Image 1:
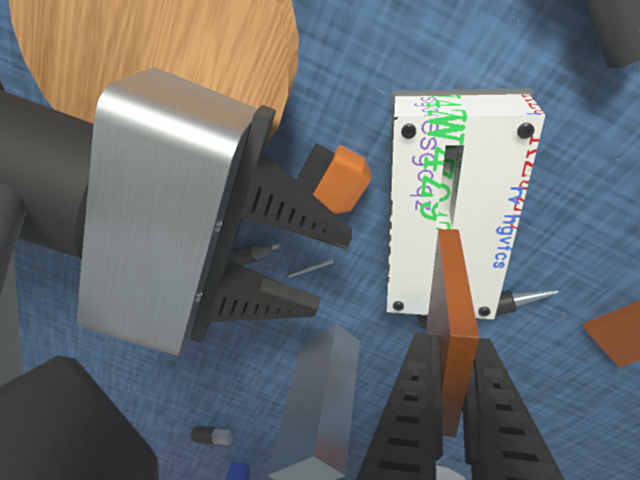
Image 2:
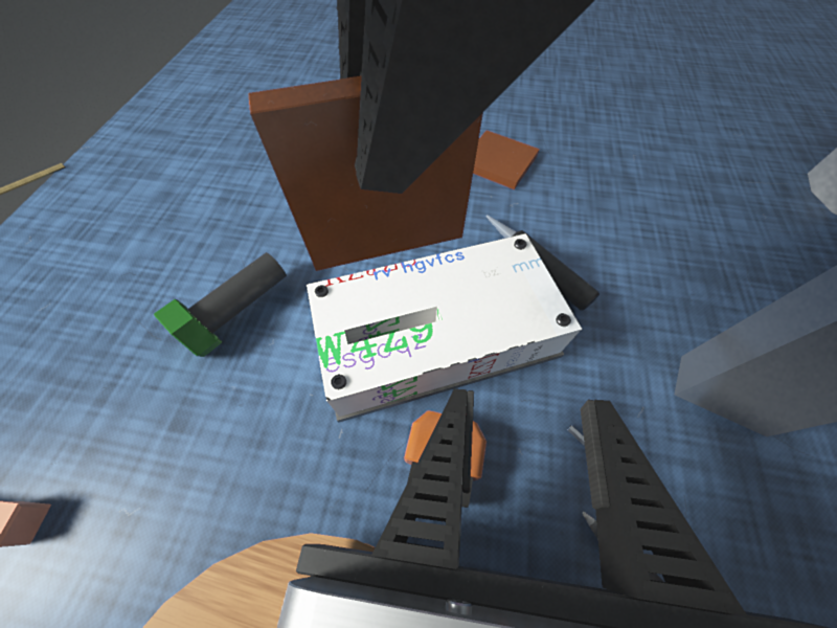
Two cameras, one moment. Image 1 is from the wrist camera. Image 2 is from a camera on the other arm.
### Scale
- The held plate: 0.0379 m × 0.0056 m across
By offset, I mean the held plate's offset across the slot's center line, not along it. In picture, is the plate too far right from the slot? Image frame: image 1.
No
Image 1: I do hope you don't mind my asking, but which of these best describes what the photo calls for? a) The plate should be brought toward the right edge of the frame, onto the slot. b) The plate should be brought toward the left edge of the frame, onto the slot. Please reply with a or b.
a
